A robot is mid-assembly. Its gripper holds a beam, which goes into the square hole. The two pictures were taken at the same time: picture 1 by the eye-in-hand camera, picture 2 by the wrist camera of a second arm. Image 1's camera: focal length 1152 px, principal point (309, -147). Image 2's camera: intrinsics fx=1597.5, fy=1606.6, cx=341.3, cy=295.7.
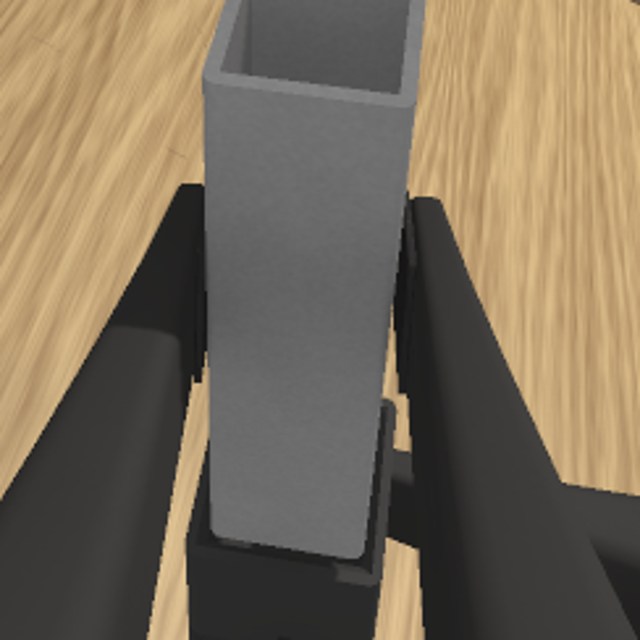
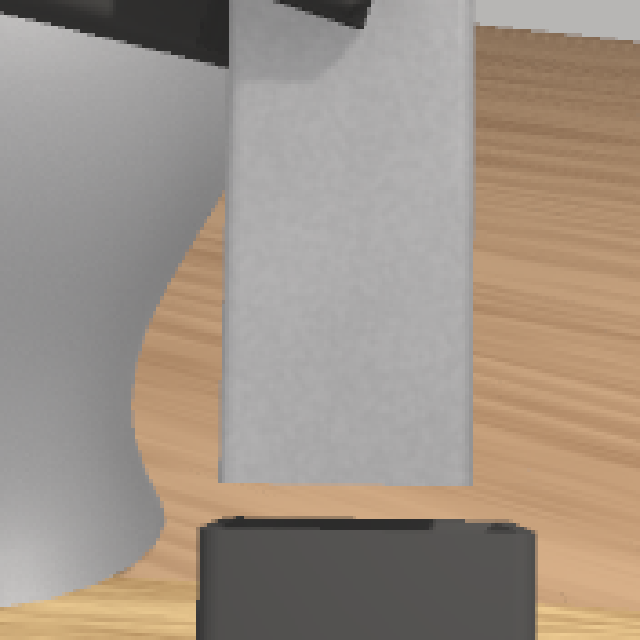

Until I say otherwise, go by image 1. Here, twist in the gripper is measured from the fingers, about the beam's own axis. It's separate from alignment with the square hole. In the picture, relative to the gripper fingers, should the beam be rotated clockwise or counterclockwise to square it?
It should be rotated counterclockwise.
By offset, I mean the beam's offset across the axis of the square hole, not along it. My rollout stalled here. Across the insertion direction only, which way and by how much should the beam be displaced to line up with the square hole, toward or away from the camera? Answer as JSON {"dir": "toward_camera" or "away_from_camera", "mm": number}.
{"dir": "away_from_camera", "mm": 1.8}
